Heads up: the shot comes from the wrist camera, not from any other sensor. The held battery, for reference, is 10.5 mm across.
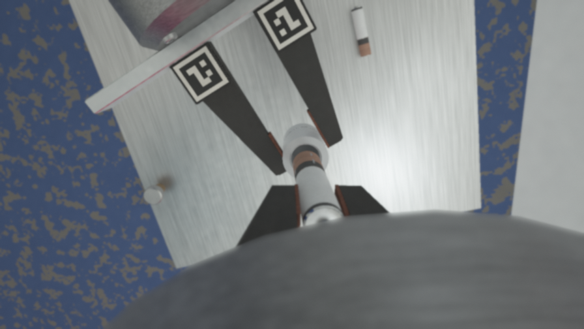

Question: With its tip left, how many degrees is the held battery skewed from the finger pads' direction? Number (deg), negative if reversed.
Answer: 2

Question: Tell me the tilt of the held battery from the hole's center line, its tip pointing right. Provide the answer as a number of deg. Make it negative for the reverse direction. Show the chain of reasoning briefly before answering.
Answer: Tip at (306, 163)
30 mm back along its center line: (317, 199)
If it were straight, that would be at (313, 198)
The difference has a component of 3.6 px right
At about 3.49 px/mm, that's 3.6 / 3.49 = 1.0 mm
Its rear end leans asin(1.0 / 30) = 2° that way, so its tip points left
Final answer: -2

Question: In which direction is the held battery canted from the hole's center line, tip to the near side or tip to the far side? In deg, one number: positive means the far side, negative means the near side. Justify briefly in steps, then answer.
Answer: If it were straight, the held battery would be seen about 19° from end-on
It's seen about 21° from end-on
Its rear end leans 21 - 19 = 2° to the far side, so its tip points to the near side
Final answer: -2

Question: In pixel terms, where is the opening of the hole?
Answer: (305, 159)

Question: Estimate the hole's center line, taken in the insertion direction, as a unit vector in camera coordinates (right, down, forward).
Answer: [-0.02, -0.33, 0.94]

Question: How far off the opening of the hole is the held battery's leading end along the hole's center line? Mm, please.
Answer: 2.8 mm

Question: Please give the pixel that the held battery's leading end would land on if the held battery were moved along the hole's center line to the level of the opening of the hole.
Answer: (306, 161)

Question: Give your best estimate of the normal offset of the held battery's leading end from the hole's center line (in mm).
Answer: 1.0
